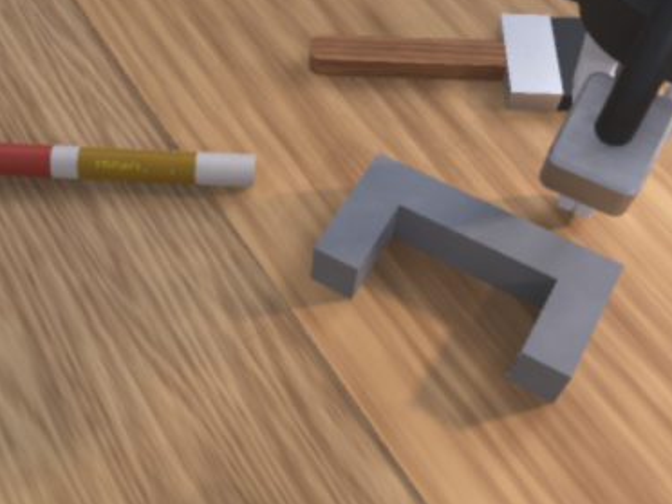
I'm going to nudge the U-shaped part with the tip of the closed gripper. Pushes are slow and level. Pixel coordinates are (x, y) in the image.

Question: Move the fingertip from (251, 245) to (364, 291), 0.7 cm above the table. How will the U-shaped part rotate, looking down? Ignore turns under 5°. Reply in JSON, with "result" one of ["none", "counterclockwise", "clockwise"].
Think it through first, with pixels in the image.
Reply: In the image, it goes mostly right.
The center of mass is at (468, 259). Projected to the push's height, it's at (466, 267).
The push's line passes below the center of mass.
Pushing right, below the center of mass, turns it counterclockwise.
Answer: {"result": "counterclockwise"}
